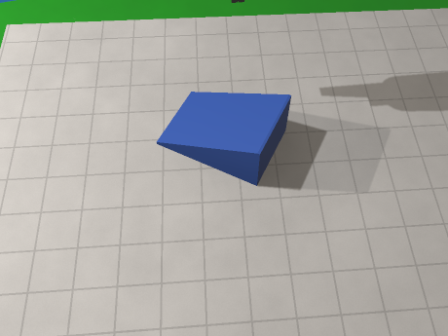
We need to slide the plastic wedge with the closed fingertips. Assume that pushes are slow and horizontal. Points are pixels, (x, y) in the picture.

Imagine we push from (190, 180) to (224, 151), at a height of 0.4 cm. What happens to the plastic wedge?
It slides along with almost no turn.
